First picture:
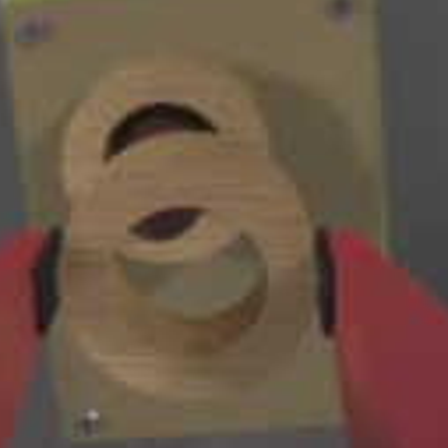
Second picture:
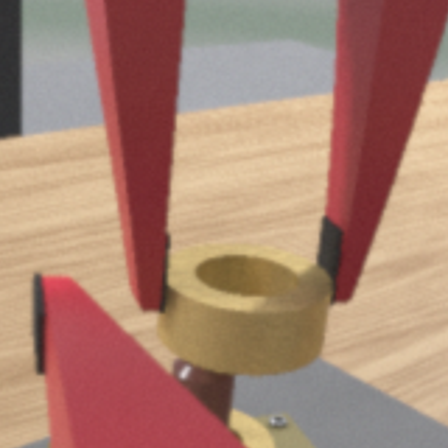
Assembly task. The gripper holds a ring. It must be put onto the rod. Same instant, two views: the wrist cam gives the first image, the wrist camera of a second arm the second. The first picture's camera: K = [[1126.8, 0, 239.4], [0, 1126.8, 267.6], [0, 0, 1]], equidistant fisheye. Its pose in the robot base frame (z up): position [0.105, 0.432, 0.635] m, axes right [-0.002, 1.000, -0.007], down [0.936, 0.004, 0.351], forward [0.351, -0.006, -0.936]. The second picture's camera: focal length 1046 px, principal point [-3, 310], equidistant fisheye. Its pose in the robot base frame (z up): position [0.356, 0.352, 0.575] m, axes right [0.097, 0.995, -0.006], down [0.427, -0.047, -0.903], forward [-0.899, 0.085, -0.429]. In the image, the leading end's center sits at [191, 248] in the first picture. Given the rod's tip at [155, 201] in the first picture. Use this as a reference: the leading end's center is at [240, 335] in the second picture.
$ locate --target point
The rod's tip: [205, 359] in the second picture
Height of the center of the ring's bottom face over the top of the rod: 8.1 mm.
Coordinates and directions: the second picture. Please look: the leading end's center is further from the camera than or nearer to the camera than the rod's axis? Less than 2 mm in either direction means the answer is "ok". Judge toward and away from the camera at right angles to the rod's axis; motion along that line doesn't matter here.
Nearer
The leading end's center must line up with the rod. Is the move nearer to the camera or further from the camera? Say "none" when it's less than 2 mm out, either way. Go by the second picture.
Further
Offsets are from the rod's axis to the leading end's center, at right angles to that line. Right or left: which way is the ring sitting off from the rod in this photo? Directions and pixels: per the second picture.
right
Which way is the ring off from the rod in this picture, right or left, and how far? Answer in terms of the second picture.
Right, 7.3 mm
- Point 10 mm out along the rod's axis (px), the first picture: [150, 221]
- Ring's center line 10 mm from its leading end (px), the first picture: [188, 272]
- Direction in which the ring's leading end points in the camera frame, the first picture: [0.00, -0.35, 0.94]
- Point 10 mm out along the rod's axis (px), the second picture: [208, 319]
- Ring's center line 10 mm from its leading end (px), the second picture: [244, 294]
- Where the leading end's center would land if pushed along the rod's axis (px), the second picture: [236, 368]
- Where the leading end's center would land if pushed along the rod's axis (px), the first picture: [193, 231]
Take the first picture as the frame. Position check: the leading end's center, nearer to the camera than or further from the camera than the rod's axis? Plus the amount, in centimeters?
Further, 0.37 cm
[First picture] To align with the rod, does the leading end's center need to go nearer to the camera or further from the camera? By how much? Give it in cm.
Nearer, 0.37 cm
